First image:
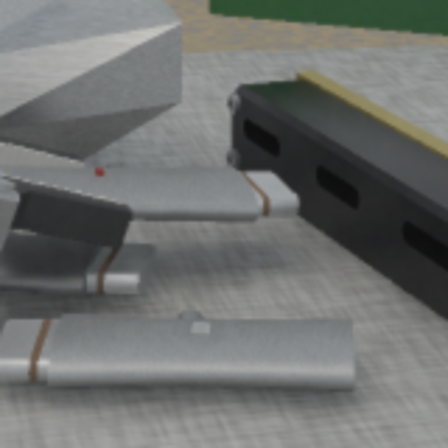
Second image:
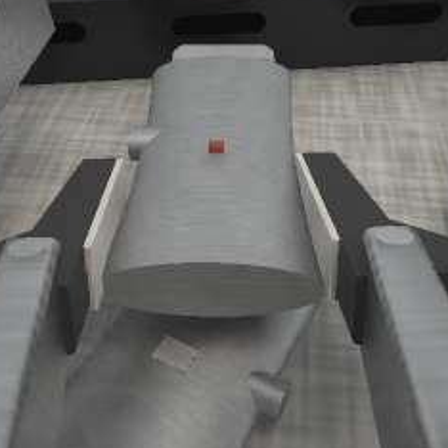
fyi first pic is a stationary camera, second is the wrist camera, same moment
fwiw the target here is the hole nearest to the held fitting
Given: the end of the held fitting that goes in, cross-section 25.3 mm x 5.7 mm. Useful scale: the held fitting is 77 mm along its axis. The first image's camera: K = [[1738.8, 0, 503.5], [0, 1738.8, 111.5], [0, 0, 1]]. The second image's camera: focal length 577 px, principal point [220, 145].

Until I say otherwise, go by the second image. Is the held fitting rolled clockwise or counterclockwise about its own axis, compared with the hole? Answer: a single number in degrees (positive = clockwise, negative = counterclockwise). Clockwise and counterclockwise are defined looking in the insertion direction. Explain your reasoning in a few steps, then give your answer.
Across its tip, its midline runs from [176, 54] to [270, 54]
Matched to the hole, that would run from [176, 55] to [270, 54]
So it's rolled about 1° clockwise
Final answer: 1
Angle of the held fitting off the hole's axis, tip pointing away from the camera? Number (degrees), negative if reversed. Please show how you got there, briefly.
Tip at [223, 54]
50 mm back along its center line: [216, 175]
If it were straight, that would be at [243, 193]
The difference has a component of 20.2 px towards the camera
At about 3.98 px/mm, that's 20.2 / 3.98 = 5.1 mm
Its rear end leans asin(5.1 / 50) = 6° that way, so its tip points away from the camera
Final answer: 6
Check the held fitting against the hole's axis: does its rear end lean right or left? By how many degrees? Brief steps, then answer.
Tip at [223, 54]
50 mm back along its center line: [216, 175]
If it were straight, that would be at [243, 193]
The difference has a component of 24.0 px left
At about 5.48 px/mm, that's 24.0 / 5.48 = 4.4 mm
Its rear end leans asin(4.4 / 50) = 5° that way, so its tip points right
Final answer: 5° left
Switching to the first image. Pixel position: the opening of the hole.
[337, 187]
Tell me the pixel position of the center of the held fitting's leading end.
[283, 194]
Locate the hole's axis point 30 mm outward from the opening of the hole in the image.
[233, 200]
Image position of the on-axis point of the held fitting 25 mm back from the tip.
[191, 193]
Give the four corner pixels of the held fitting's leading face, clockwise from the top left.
[269, 170], [299, 198], [297, 218], [267, 189]
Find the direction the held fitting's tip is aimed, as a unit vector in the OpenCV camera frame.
[0.88, 0.02, 0.47]
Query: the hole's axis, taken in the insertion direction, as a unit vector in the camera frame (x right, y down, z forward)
[0.85, -0.09, 0.52]
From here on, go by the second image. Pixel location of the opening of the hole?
[218, 24]
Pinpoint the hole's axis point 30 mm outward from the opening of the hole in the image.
[227, 85]
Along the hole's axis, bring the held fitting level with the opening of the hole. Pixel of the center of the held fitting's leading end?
[219, 24]
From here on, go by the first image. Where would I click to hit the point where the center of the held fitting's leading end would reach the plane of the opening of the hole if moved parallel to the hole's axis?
[337, 187]
